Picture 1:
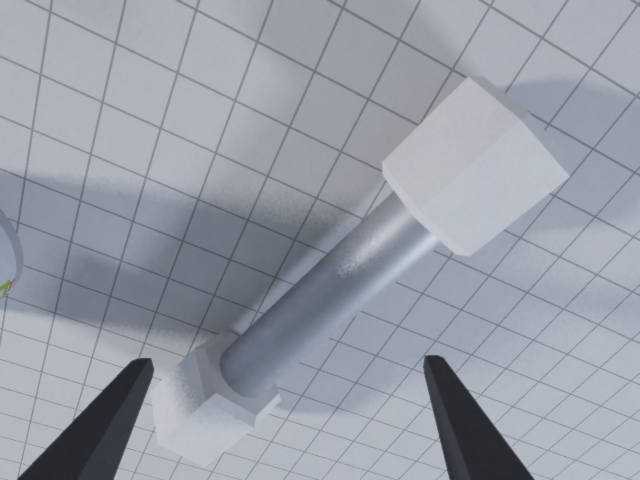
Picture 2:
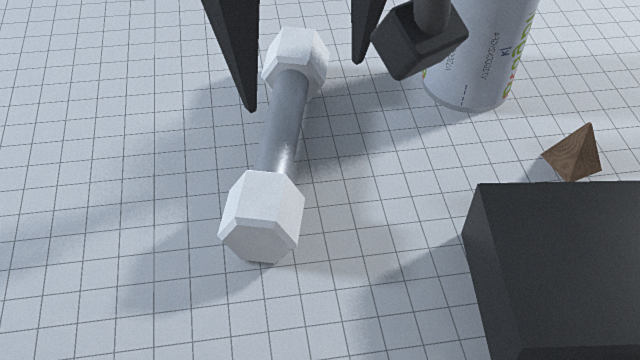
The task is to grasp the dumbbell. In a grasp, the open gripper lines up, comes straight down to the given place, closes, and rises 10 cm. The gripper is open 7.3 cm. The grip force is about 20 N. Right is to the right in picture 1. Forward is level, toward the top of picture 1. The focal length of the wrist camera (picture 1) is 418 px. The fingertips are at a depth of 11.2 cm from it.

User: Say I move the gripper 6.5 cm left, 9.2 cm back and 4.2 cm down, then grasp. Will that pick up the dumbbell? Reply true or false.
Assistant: false
